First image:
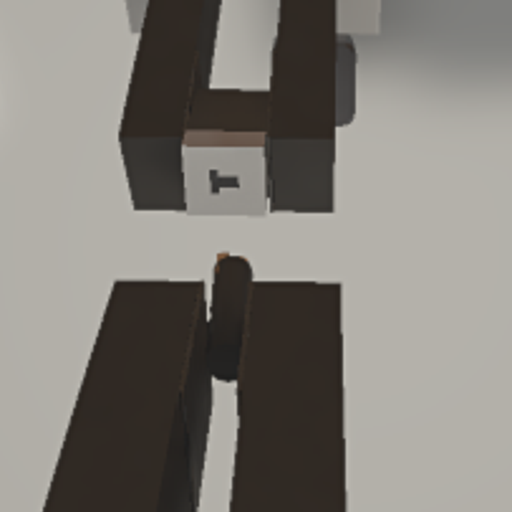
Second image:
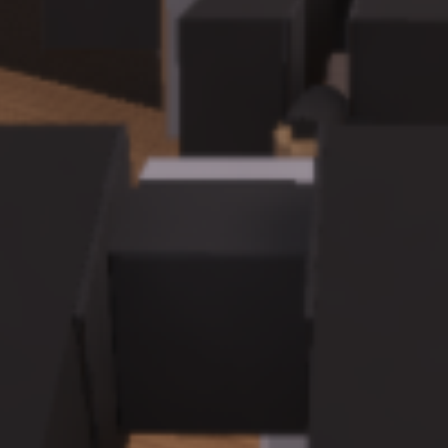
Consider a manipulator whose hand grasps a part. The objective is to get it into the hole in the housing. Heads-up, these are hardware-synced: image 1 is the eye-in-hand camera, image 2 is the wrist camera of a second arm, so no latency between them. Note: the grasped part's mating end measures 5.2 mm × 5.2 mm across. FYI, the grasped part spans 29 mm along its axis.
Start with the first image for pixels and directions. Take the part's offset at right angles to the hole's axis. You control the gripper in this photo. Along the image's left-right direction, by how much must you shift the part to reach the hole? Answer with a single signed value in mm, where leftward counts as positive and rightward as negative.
+4.0 mm
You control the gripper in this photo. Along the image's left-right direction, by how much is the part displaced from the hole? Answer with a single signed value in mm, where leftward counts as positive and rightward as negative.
-4.0 mm
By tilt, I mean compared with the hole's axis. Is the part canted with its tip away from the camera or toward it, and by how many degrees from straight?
Tip away from the camera, 6.0°
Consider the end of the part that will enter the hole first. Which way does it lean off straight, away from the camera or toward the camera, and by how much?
Away from the camera, 6.0°
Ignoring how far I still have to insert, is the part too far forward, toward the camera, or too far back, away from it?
It's too far forward.
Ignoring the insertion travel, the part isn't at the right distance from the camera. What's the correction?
Move it farther from the camera.
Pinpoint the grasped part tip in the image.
(234, 260)
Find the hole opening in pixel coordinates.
(224, 181)
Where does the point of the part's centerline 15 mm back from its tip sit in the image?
(230, 310)
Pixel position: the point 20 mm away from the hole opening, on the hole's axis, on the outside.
(213, 243)
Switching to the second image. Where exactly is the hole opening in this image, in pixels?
(237, 242)
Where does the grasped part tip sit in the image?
(297, 161)
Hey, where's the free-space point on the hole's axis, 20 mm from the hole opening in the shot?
(254, 174)
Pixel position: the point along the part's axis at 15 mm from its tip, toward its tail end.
(312, 134)
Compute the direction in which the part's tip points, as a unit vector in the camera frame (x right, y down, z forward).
[-0.02, 0.14, -0.99]
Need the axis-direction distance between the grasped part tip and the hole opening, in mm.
25.2
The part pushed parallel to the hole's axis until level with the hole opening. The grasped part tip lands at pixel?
(283, 245)
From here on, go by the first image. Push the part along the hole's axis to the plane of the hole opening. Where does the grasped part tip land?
(245, 180)
